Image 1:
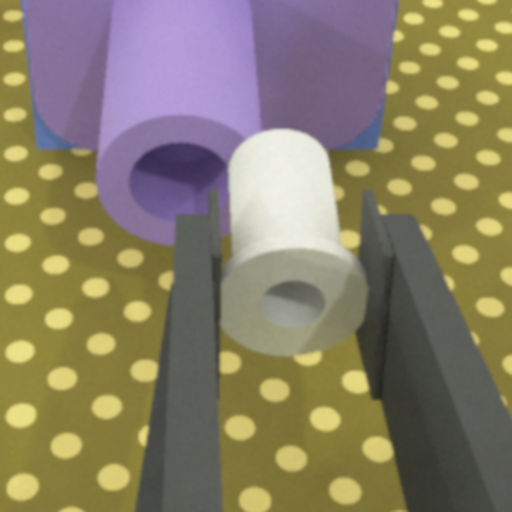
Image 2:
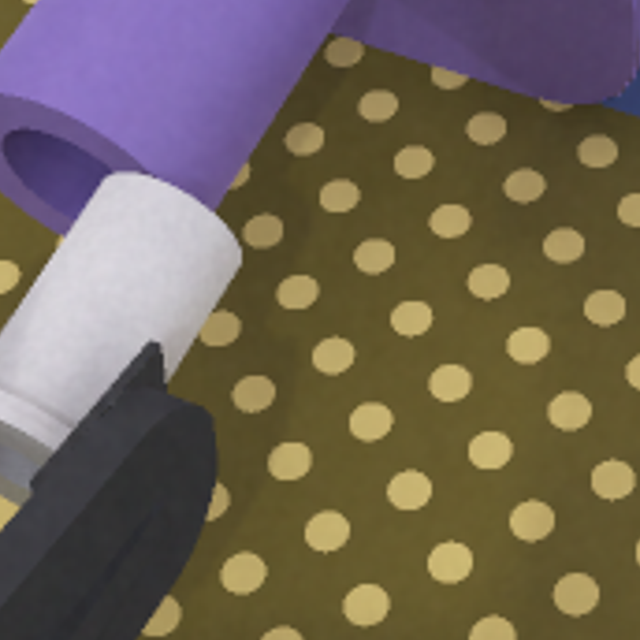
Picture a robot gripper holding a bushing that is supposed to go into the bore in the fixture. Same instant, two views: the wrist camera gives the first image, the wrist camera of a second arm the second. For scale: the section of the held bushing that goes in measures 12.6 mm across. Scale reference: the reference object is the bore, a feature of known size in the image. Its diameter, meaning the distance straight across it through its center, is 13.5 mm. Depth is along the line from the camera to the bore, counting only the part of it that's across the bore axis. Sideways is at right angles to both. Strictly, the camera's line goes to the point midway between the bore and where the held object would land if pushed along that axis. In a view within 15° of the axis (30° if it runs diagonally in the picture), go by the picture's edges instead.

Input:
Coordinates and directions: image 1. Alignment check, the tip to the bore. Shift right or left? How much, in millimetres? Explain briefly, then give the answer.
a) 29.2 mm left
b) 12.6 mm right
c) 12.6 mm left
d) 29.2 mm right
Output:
Tip at (278, 169), bore at (180, 183)
Gap along the axis ≈ 2.9 mm
Pushed straight in, it lands at (277, 155)
Its miss has a component of 98.0 px right
Scale that way ≈ 7.76 px/mm
Offset = 98.0 / 7.76 = 12.6 mm
Answer: c

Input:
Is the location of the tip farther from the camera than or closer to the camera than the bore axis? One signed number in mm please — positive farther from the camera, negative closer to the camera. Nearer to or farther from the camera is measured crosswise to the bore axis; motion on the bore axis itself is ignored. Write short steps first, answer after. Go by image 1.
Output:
Image 1: tip at (278, 169), bore at (180, 183)
Image 2: tip at (171, 224), bore at (73, 183)
Let g be the gap along the axis, d the offset away from image 1's camera, and s the offset to the right in image 1
s ≈ 12.6 mm
In image 1 it looks -1.8 mm out along the axis: 0.64 g + 0.77 d - 0.05 s = -1.8
In image 2 it looks -1.6 mm out along the axis: 0.91 g + 0.33 d - 0.24 s = -1.6
Solving: g = 3.0 mm, d = -4.0 mm
Answer: -4.0
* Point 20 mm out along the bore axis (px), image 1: (179, 292)
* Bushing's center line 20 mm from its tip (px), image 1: (290, 281)
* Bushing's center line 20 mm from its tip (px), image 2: (39, 428)
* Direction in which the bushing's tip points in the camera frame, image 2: [0.41, -0.79, 0.46]
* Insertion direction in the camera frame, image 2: [0.41, -0.79, 0.46]
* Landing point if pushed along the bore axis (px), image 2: (189, 196)

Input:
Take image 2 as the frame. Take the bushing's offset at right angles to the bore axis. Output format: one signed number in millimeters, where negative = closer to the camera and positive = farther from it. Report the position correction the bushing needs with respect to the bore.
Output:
10.2

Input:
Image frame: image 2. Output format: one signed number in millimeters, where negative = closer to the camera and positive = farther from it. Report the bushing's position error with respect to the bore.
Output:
-10.2
